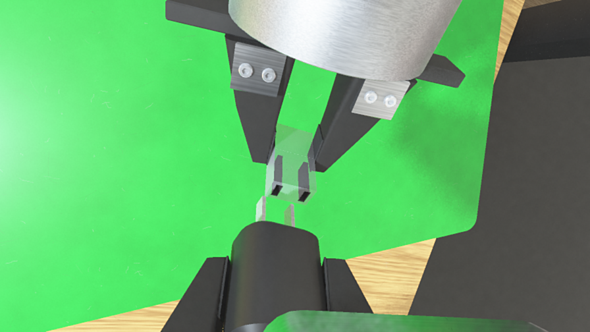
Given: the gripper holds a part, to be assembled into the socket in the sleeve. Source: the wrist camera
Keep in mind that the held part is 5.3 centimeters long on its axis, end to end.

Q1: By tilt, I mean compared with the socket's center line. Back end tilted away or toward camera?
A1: toward
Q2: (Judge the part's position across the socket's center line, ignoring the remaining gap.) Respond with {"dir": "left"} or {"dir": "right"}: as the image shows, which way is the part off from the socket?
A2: {"dir": "left"}
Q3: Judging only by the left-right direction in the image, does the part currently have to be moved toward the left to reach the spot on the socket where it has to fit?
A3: No
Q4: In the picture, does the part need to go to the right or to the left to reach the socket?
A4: It needs to go to the right.
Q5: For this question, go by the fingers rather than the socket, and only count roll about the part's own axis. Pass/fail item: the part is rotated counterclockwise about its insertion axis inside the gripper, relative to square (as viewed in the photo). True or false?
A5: False
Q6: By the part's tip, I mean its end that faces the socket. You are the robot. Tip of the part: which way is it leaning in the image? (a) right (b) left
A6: b
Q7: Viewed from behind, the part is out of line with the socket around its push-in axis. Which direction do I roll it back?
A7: Counterclockwise
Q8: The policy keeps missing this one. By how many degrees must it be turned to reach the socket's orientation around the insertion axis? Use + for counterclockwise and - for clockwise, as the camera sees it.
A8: 6°
